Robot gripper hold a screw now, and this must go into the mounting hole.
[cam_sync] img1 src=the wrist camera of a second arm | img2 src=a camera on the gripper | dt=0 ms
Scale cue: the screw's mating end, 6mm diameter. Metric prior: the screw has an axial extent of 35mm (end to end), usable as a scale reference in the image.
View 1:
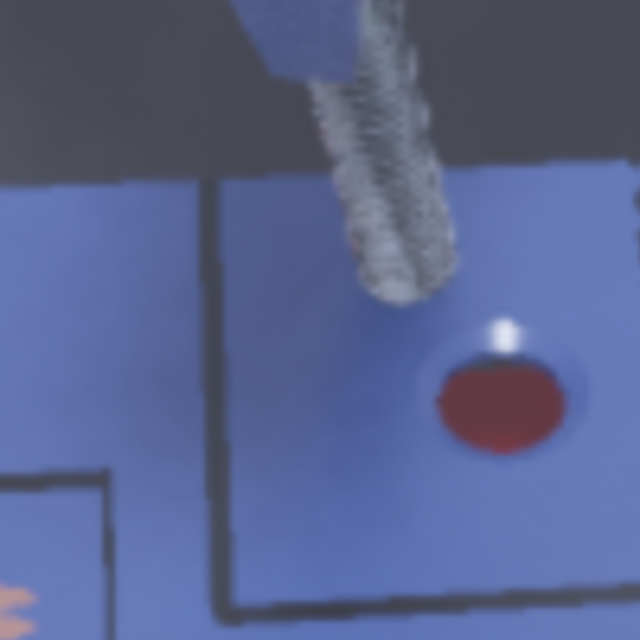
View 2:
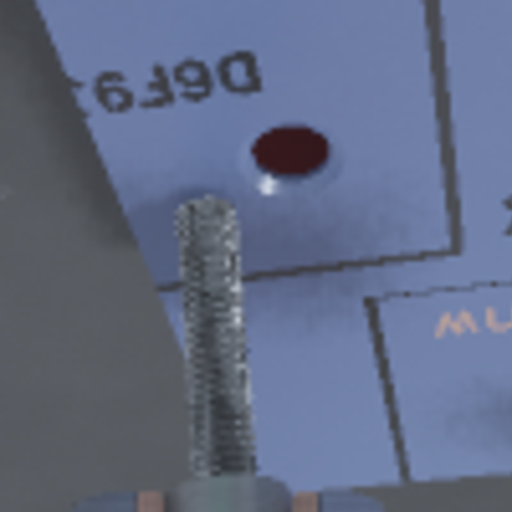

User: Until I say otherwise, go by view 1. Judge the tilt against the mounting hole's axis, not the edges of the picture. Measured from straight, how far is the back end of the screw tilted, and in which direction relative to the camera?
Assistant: 4°, toward the camera
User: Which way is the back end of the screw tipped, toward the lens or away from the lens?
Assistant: Toward the lens
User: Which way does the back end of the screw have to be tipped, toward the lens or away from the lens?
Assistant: Away from the lens
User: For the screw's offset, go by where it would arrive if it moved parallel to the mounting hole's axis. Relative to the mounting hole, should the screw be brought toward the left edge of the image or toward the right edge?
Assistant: It should be brought toward the right edge.
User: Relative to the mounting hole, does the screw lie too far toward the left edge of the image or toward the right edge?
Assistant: It lies too far toward the left edge.
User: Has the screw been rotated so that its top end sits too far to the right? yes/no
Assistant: no
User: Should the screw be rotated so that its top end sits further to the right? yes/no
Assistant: yes
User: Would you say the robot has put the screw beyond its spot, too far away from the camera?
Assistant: Yes
